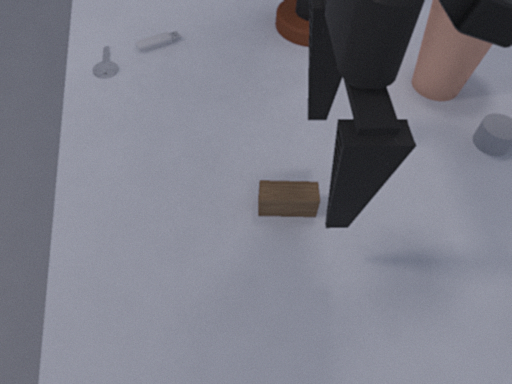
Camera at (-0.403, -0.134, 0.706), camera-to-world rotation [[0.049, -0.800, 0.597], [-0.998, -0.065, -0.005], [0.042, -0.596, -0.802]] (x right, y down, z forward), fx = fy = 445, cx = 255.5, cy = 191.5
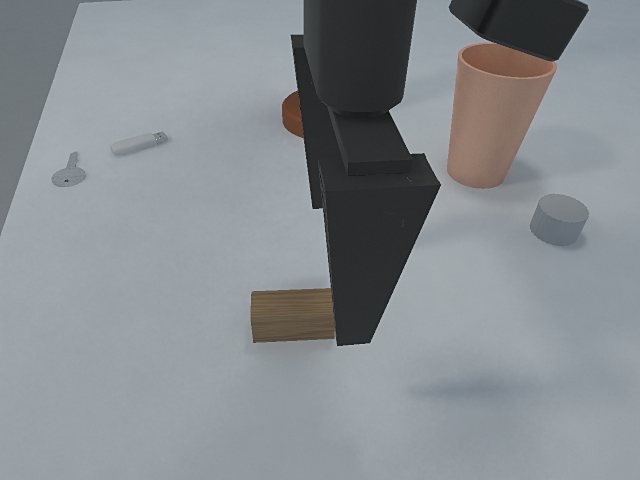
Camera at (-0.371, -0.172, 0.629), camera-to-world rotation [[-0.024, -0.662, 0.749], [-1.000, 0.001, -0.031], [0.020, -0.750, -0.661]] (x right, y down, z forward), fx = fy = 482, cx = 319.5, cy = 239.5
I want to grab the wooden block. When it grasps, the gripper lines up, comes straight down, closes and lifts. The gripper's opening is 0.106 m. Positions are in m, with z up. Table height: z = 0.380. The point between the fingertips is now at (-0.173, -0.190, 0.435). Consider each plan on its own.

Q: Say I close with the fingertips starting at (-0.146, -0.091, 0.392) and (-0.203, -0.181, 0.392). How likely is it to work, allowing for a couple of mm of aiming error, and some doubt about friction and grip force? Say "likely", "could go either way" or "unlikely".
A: unlikely

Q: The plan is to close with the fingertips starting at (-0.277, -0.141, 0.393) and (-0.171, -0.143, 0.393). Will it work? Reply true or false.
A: false

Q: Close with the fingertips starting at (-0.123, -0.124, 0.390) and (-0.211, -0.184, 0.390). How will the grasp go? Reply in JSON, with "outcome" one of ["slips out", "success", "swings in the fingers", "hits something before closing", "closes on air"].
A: {"outcome": "success"}

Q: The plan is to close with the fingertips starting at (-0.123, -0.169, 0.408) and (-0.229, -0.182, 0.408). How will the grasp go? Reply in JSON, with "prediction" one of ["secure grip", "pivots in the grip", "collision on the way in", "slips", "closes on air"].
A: {"prediction": "closes on air"}

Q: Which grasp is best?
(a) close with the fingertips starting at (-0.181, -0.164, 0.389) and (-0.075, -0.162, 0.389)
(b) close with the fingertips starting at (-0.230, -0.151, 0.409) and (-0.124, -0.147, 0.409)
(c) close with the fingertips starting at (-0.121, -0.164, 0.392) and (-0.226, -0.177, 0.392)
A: (c)

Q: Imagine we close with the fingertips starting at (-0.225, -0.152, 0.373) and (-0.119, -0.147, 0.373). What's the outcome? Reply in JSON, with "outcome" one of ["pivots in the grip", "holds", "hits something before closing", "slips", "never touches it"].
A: {"outcome": "hits something before closing"}
